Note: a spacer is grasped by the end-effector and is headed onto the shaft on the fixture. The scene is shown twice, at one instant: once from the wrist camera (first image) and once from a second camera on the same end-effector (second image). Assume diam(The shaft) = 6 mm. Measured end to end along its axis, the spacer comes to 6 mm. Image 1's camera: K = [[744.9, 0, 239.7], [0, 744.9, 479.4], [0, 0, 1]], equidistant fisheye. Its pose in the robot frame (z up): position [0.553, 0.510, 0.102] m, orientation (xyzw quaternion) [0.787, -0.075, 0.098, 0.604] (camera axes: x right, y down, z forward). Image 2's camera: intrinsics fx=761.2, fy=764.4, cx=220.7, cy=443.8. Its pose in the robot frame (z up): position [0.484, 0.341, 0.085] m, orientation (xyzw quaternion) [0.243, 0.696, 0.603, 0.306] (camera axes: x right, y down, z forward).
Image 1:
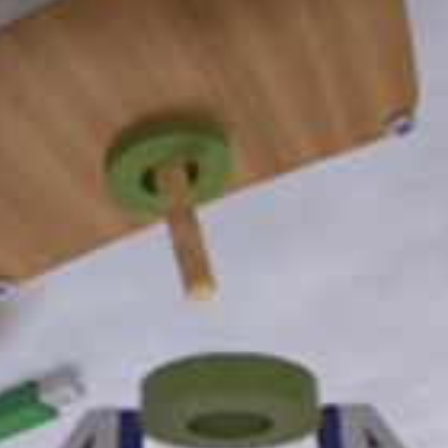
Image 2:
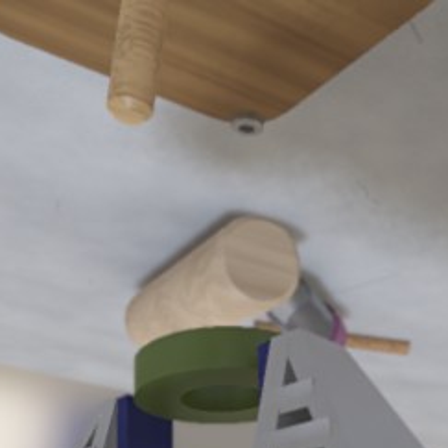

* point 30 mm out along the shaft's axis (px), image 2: (93, 349)
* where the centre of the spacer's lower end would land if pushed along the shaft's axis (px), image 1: (187, 233)
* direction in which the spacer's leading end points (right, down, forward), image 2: [-0.02, -0.97, 0.25]
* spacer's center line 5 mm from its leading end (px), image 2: (223, 394)
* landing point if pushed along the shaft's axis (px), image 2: (247, 179)
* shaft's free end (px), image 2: (128, 116)
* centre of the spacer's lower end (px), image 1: (229, 387)
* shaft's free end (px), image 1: (202, 295)
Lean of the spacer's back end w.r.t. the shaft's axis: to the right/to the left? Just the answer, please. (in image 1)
left
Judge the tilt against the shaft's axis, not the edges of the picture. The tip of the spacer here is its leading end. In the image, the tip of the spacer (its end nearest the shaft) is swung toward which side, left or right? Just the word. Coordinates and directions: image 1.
right
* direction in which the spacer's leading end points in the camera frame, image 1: [-0.02, -0.97, 0.25]
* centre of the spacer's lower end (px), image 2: (223, 360)
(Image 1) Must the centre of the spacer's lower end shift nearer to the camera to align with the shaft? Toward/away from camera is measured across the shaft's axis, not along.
no
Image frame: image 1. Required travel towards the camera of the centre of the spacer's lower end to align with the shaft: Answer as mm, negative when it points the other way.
-20.7
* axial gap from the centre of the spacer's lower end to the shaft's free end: 26.6 mm
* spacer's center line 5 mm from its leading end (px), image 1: (229, 421)
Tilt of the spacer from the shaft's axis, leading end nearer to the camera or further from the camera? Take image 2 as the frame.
further
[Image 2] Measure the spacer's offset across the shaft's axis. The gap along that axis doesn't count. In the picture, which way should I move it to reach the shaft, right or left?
left
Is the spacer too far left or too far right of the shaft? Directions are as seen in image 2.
right
